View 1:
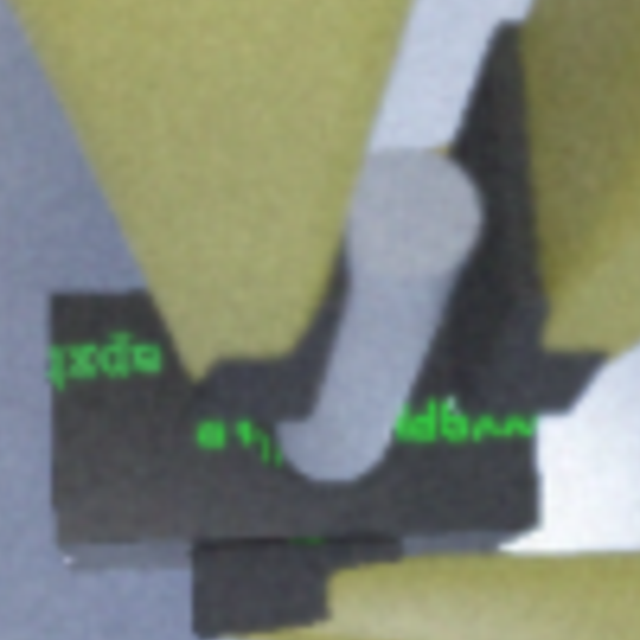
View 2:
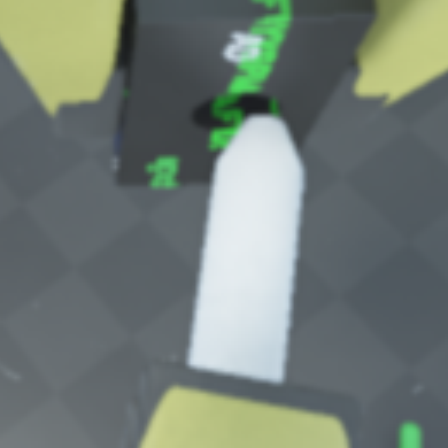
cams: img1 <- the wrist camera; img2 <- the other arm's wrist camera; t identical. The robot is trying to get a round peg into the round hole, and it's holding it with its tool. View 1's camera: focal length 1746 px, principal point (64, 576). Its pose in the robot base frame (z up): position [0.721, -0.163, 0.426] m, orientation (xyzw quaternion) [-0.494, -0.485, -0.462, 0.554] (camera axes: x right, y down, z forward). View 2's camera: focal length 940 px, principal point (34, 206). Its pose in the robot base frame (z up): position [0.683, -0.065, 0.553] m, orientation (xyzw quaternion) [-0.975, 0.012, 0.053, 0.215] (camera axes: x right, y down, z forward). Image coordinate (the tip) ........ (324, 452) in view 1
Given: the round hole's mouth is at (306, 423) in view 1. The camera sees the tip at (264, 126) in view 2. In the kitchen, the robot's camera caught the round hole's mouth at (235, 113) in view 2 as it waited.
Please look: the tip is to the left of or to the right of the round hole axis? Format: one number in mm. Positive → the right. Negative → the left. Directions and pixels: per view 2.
+3.2

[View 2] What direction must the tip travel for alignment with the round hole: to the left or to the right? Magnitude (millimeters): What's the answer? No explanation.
Left, 3.2 mm

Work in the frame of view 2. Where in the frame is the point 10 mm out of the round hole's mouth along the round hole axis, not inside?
(242, 192)

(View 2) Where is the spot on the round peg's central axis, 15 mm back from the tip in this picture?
(250, 247)

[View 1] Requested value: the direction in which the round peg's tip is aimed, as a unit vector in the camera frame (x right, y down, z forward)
[0.03, 0.28, 0.96]

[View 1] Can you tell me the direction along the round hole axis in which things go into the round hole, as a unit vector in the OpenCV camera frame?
[0.05, 0.08, 1.00]

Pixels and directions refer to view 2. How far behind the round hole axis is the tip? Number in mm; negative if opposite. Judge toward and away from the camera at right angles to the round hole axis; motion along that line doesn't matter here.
-0.6

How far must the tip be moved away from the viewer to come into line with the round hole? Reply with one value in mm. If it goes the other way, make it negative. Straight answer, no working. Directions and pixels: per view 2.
+0.6

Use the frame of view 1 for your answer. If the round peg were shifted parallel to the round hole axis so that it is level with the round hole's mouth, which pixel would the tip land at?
(321, 456)

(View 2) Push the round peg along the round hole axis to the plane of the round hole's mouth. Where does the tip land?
(262, 107)

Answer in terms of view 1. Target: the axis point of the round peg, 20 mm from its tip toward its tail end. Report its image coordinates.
(354, 363)

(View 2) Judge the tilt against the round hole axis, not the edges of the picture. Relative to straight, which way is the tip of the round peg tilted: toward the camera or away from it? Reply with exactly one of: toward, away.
away

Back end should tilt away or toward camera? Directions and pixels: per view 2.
away

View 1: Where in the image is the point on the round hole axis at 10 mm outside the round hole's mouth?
(316, 404)

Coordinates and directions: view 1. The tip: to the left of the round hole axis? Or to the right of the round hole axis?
Right

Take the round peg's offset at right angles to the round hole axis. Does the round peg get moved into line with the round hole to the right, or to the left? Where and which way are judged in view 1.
left
